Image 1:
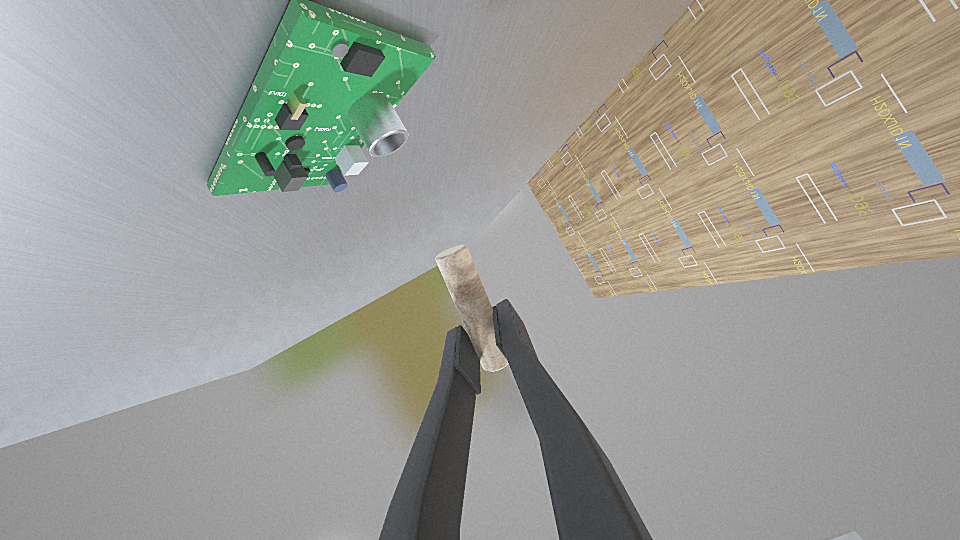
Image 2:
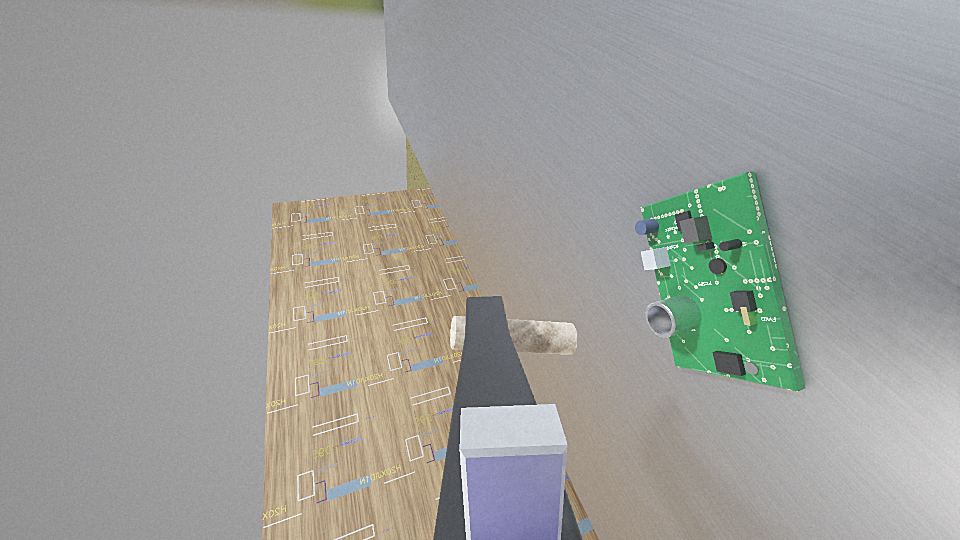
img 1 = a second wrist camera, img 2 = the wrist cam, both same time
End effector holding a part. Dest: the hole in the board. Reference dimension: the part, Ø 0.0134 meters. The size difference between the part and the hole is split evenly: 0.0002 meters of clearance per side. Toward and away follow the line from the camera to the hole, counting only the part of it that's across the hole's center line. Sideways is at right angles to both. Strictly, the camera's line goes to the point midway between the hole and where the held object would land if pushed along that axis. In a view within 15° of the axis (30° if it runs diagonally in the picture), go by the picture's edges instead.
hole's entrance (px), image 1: (389, 144)
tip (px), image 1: (450, 250)
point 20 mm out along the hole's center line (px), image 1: (415, 189)
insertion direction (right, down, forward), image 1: [-0.50, -0.86, 0.04]
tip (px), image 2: (571, 338)
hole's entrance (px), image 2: (659, 320)
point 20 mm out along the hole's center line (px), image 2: (625, 329)
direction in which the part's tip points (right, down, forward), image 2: [0.98, 0.09, 0.17]
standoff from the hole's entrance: 47.0 mm
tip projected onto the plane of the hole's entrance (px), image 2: (654, 315)
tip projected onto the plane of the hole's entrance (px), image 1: (390, 148)
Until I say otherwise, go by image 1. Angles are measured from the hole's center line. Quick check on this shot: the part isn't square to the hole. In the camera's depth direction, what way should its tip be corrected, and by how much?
Away from the camera, 16°
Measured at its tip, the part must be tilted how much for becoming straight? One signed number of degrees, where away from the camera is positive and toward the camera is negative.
+16°
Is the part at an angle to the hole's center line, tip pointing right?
yes
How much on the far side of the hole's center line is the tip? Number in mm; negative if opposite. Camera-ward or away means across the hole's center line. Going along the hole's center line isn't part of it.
3.1
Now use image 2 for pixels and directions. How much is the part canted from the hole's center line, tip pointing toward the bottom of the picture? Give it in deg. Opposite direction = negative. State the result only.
17
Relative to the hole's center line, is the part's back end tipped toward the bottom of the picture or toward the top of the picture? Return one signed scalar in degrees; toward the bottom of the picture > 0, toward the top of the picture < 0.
-17
